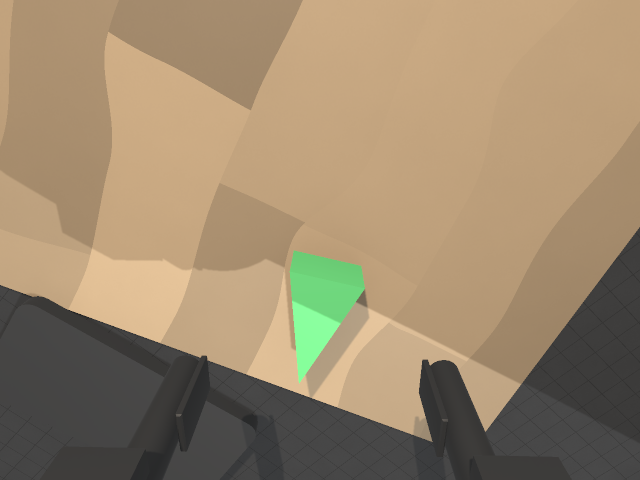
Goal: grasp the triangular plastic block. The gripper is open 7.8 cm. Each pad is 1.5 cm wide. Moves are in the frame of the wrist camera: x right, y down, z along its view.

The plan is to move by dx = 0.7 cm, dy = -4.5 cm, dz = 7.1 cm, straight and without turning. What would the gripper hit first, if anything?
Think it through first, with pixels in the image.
Path of the gripper's tip: (314, 373) to (329, 247)
Height above the table: 7.1 cm to -1.2 cm
After 7.3 cm, a finger hits the table at (409, 248).
Answer: The table

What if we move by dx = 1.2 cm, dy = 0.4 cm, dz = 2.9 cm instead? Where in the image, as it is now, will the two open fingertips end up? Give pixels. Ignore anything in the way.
(254, 360) and (433, 363)

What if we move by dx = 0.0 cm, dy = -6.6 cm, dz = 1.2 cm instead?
(216, 196) and (413, 198)

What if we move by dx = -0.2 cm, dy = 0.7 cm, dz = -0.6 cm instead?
(198, 397) and (417, 401)
